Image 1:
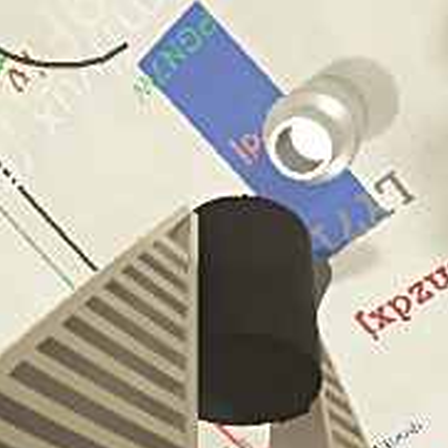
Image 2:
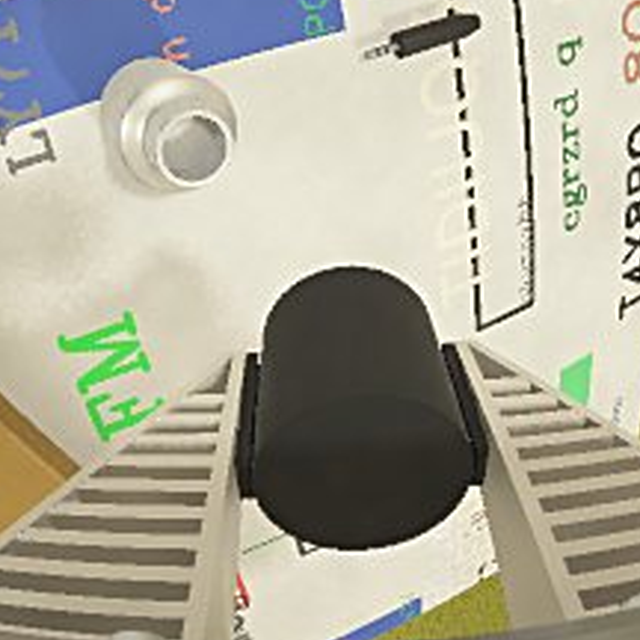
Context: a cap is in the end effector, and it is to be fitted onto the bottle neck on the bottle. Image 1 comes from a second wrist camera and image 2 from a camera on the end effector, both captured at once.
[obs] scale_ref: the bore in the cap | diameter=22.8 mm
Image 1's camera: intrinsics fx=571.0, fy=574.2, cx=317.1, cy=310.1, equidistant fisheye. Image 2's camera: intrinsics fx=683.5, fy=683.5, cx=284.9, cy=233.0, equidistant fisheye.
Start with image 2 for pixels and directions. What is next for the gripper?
Swing the cap's rear end 23° to the right and 2° toward the top of the picture, pivoting on its leading end. Shift the cap 8 mm toward the top of the picture. Then push it straight on.
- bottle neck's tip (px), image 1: [300, 148]
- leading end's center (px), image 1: [242, 248]
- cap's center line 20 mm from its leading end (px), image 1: [239, 332]
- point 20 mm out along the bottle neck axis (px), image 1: [286, 165]
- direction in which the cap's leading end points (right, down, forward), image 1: [-0.06, -0.76, 0.65]
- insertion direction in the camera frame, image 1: [0.18, -0.50, 0.85]
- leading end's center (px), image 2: [348, 341]
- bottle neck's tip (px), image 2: [195, 149]
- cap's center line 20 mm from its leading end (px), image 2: [357, 425]
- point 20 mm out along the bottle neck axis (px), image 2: [217, 169]
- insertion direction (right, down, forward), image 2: [-0.38, -0.35, 0.86]
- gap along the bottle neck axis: 88 mm
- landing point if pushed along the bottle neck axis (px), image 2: [194, 179]
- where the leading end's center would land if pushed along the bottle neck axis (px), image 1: [322, 138]
